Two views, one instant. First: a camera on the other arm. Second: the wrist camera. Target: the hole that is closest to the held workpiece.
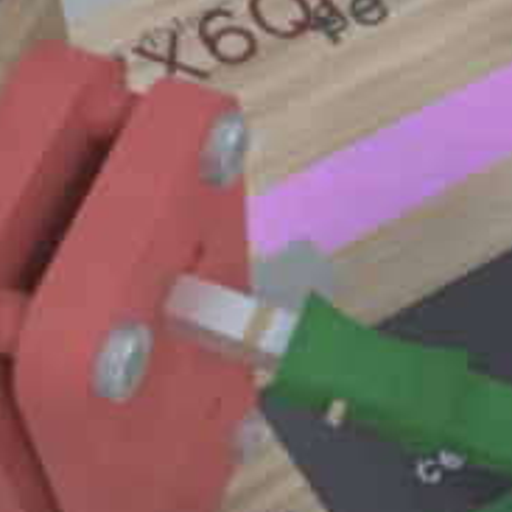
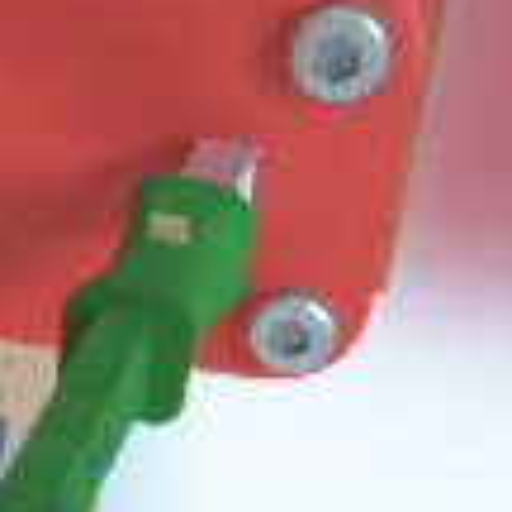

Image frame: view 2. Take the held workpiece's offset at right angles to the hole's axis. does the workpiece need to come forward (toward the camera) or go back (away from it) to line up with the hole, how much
back, 6.7 mm

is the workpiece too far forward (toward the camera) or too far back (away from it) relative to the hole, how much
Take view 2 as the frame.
too far forward, 6.7 mm

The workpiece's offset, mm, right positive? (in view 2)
2.6 mm

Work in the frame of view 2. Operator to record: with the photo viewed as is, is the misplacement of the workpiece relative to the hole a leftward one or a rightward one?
Rightward

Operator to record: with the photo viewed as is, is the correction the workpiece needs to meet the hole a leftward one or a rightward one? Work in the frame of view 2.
Leftward

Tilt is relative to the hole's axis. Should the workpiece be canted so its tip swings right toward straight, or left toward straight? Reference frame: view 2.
Left

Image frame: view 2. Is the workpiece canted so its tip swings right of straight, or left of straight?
Right

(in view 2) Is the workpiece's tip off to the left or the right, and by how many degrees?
The right, 6°
